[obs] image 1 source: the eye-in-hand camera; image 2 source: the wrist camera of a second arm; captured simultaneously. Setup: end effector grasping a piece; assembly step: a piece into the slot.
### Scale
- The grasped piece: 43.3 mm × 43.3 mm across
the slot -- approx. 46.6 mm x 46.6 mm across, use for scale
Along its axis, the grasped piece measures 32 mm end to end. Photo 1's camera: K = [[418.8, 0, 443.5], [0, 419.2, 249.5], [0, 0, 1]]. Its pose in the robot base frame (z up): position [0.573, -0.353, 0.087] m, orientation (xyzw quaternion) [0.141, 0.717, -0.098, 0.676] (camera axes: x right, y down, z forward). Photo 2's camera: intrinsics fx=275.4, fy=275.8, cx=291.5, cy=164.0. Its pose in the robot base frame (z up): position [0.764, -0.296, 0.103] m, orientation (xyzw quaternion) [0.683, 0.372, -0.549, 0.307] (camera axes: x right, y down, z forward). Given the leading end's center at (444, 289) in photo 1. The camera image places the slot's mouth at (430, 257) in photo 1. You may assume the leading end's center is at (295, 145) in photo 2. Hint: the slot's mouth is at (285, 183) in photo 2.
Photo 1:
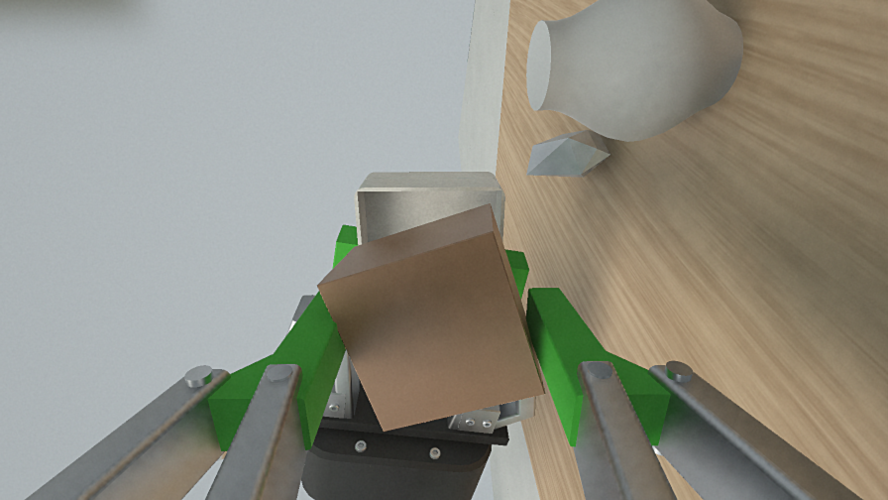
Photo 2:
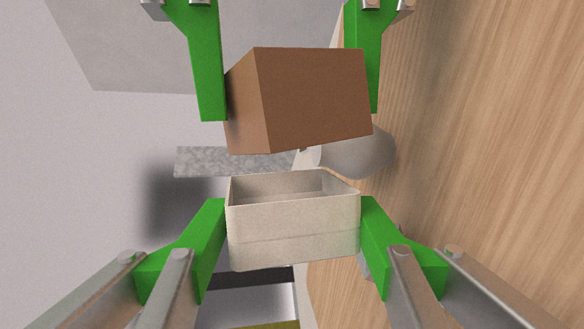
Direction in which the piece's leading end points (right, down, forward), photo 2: [0.15, 0.98, 0.11]
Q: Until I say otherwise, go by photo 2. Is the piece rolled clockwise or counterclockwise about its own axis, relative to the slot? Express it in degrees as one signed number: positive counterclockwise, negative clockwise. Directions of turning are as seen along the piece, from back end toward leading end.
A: 19.3
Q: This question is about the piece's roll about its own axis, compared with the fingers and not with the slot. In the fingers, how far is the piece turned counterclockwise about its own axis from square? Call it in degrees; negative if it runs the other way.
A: 19.0
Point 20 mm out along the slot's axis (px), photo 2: (283, 136)
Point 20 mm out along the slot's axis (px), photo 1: (429, 284)
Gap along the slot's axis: 16.3 mm
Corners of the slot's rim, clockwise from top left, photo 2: (231, 176), (321, 168), (359, 193), (227, 206)
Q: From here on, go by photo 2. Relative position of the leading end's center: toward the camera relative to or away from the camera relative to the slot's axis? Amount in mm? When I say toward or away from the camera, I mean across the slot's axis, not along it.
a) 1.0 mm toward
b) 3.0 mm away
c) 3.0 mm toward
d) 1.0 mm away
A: c
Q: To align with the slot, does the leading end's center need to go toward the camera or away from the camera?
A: Away
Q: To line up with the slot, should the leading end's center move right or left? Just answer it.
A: Left
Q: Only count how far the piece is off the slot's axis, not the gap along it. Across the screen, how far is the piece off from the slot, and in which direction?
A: 5.0 mm to the right
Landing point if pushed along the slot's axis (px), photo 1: (443, 267)
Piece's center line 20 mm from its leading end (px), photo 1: (437, 319)
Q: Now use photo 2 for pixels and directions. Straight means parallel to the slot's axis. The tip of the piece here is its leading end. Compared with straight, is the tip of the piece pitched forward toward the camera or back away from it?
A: The tip is pitched forward toward the camera.
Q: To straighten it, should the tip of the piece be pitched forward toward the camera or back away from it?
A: The tip should be pitched back away from the camera.
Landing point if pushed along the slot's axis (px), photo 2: (297, 184)
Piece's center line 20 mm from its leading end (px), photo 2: (288, 96)
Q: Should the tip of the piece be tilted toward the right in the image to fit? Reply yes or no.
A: no
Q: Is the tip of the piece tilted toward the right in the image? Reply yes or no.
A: yes
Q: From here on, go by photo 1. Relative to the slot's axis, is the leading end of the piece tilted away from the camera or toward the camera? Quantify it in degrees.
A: 5.2° away
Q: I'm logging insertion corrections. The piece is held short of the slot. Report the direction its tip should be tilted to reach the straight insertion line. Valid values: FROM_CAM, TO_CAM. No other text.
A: TO_CAM
